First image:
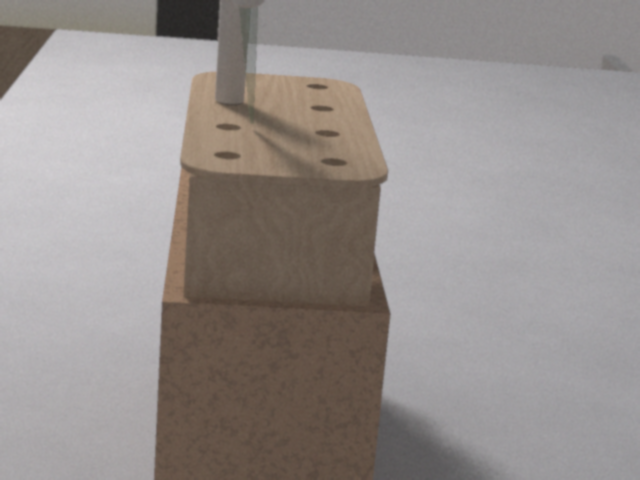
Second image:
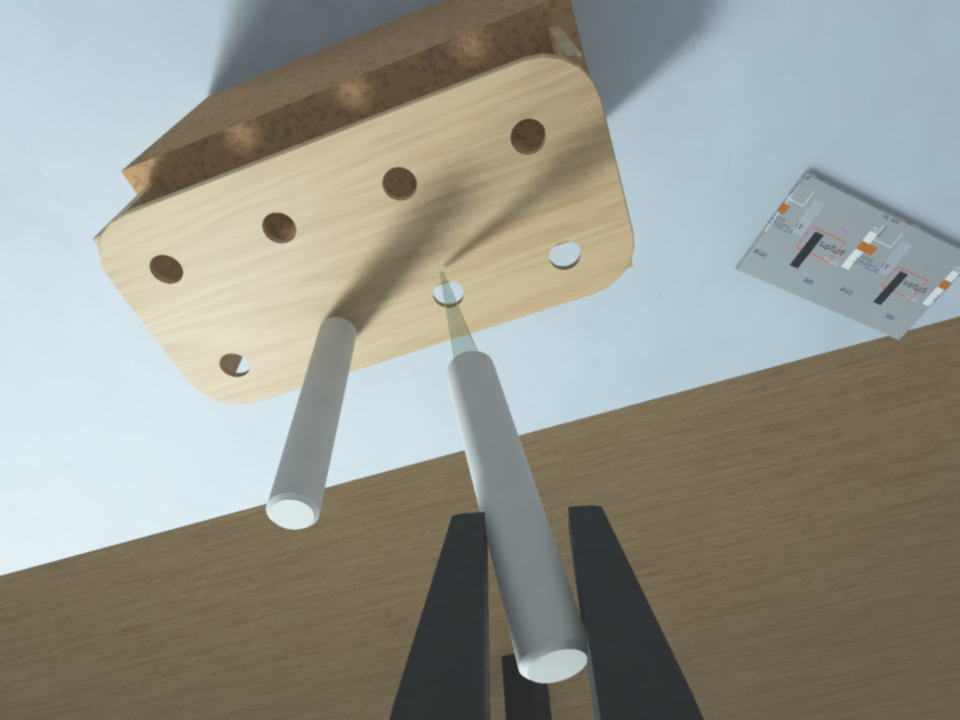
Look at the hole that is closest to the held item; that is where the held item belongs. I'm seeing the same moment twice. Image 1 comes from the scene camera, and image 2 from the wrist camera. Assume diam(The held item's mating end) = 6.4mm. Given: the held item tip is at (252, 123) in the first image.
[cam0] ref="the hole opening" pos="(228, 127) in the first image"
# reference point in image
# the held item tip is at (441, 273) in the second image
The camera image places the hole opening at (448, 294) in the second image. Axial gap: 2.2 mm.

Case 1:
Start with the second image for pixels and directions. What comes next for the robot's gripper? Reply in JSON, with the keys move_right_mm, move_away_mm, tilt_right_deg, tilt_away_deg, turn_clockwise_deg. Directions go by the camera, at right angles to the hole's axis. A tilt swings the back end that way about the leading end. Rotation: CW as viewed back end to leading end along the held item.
{"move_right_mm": 1.9, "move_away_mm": 7.9, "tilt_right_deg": -9, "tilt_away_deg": -2, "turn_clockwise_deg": 0}
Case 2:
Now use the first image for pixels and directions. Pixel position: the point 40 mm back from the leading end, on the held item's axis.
(248, 11)
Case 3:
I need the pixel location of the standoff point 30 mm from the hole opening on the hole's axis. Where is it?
(233, 41)
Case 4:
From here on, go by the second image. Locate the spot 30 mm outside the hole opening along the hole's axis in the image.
(448, 354)
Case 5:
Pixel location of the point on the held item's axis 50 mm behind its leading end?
(475, 388)
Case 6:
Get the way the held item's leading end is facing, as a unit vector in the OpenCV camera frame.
[-0.19, -0.60, 0.78]
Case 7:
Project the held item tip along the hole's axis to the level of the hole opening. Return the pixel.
(441, 269)
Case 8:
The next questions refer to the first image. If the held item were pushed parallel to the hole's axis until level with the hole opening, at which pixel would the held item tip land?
(251, 129)
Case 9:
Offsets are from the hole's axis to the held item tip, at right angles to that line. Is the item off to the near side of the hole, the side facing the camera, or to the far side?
near
